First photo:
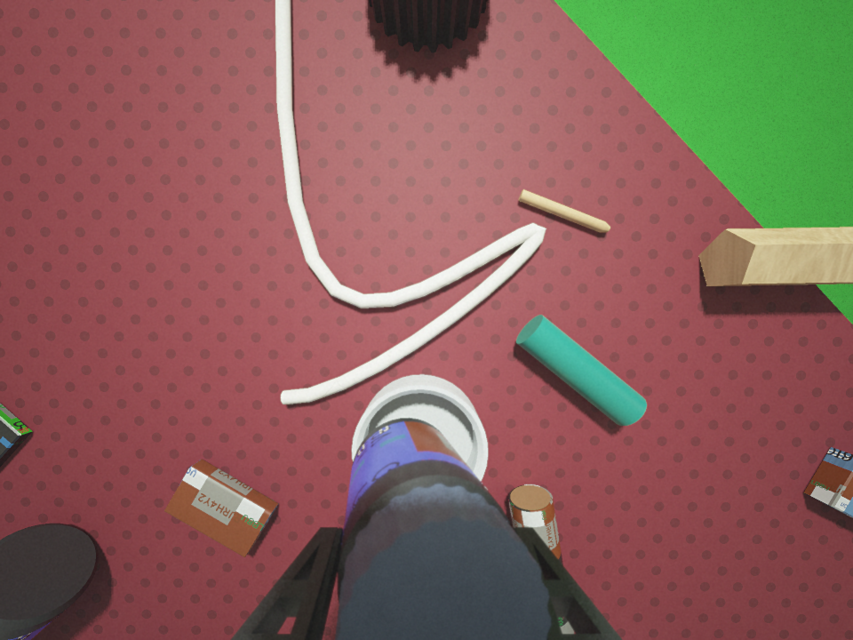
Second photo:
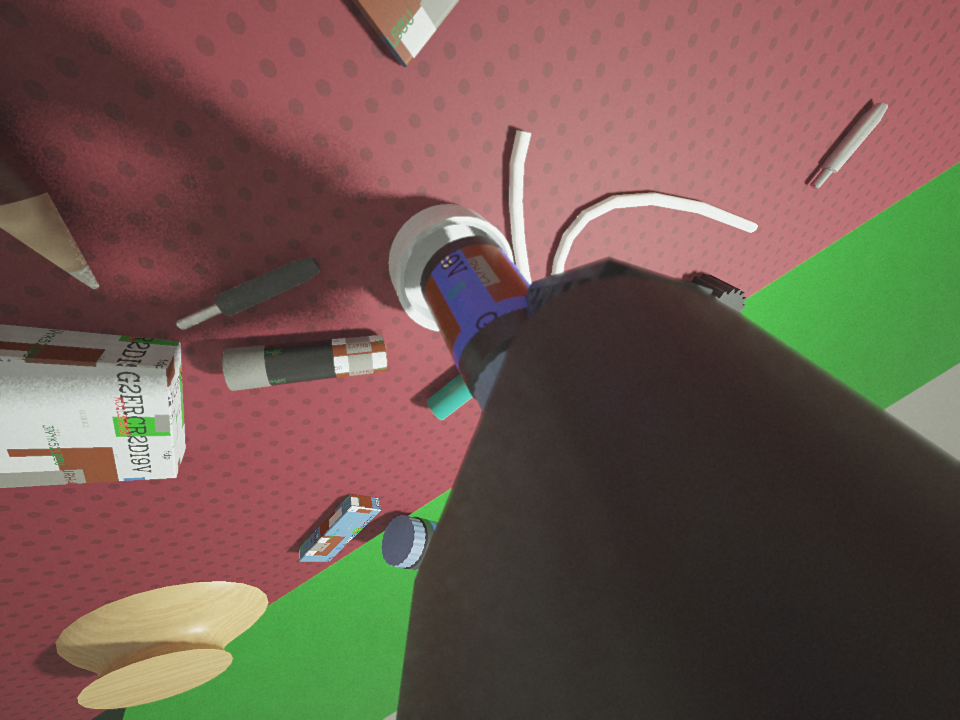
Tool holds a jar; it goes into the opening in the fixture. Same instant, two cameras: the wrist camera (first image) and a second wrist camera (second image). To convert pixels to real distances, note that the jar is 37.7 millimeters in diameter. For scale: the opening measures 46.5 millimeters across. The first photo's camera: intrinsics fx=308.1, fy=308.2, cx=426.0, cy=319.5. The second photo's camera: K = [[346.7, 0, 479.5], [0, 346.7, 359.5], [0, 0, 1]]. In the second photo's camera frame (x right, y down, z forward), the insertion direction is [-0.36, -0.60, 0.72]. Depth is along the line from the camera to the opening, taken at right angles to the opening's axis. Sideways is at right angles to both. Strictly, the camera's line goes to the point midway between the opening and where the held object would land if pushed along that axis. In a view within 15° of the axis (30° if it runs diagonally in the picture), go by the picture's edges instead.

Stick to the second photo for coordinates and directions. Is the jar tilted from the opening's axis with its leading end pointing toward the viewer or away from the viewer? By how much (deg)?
12 degrees toward

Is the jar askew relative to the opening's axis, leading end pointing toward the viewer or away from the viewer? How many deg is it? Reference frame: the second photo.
12 degrees toward

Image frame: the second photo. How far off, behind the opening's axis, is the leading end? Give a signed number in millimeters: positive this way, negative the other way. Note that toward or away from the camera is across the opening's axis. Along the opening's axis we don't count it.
-5.4
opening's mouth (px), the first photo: (419, 452)
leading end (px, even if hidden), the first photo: (403, 468)
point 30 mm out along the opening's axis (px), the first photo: (417, 500)
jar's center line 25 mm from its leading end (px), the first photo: (413, 502)
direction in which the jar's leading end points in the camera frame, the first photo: [-0.18, 0.07, 0.98]
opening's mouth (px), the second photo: (458, 280)
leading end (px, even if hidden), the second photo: (462, 274)
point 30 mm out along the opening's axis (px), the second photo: (482, 314)
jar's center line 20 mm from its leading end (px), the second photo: (482, 306)
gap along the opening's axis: 7.8 mm
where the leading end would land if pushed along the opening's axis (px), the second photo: (456, 266)
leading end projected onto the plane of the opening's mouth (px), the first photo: (405, 457)
